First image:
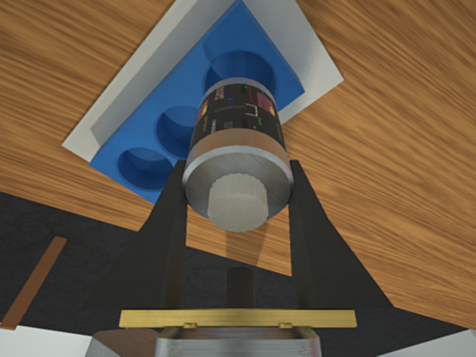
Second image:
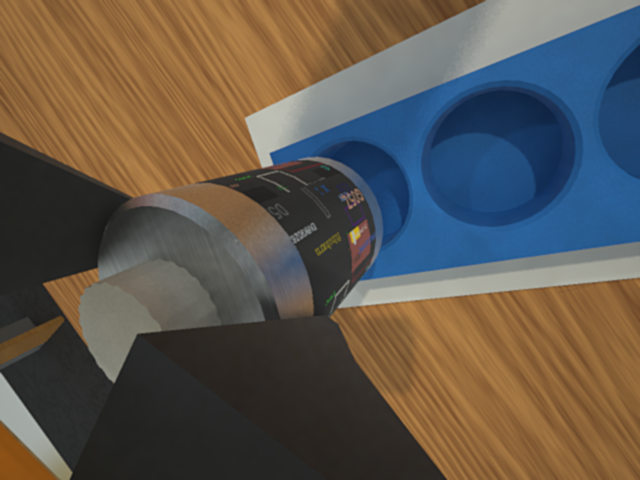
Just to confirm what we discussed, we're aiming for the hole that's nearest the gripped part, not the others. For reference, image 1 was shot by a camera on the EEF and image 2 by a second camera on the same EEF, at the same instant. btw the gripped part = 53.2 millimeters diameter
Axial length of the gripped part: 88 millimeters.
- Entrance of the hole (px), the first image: [240, 89]
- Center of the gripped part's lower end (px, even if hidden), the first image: [238, 114]
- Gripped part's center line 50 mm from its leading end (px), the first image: [238, 160]
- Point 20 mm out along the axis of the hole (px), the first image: [240, 100]
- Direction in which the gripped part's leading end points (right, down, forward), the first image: [0.00, -0.68, 0.74]
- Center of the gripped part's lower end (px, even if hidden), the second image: [320, 223]
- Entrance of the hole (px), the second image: [351, 199]
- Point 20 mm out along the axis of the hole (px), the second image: [336, 208]
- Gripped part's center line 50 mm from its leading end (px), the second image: [246, 270]
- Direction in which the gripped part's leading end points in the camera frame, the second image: [0.42, -0.31, 0.85]
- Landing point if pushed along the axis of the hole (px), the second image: [354, 201]
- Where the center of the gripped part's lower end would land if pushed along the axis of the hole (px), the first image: [238, 89]
